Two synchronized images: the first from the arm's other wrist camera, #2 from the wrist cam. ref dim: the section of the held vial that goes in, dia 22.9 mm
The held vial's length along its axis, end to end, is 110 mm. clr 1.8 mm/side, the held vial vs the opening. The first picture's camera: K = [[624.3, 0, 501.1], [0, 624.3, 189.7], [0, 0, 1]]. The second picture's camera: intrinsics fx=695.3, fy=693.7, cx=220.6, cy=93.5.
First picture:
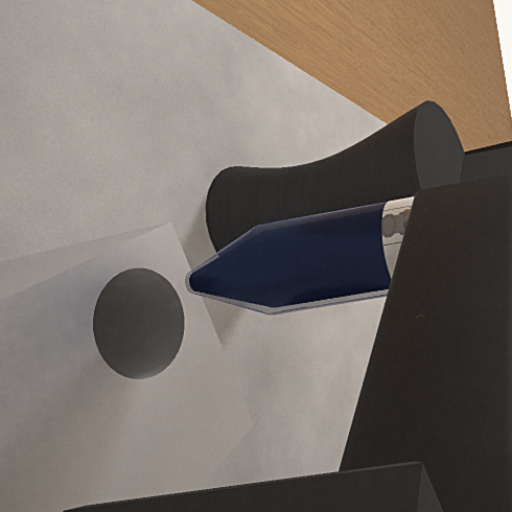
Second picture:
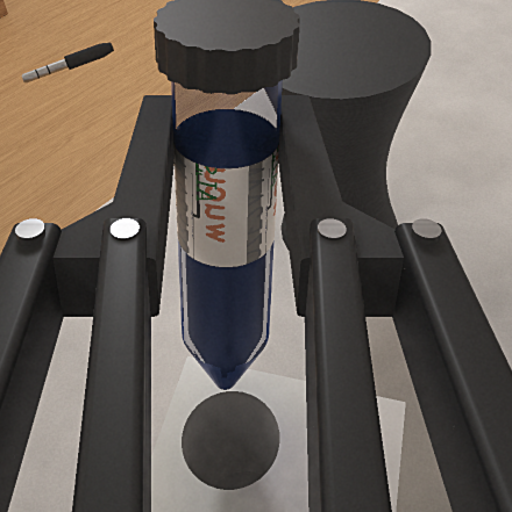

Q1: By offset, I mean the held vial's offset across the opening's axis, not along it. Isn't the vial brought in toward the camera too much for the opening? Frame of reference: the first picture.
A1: No

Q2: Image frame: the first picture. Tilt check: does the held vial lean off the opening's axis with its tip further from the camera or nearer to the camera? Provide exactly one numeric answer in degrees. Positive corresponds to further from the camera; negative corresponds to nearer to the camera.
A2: -9

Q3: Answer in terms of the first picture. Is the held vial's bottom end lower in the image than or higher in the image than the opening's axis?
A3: Higher
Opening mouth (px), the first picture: [142, 322]
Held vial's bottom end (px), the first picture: [192, 282]
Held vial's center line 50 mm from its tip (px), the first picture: [381, 250]
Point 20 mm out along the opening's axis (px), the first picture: [211, 309]
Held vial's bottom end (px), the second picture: [225, 380]
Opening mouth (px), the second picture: [230, 437]
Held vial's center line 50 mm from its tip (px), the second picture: [225, 245]
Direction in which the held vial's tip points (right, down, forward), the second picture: [0.00, 0.86, 0.51]
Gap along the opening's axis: 7.1 mm
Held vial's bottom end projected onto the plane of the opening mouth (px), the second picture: [227, 394]
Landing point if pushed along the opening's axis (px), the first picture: [169, 287]

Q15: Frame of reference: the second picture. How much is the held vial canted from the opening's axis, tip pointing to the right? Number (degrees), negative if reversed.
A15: -7

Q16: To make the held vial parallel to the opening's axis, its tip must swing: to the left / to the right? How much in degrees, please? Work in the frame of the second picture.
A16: Right, 7 degrees
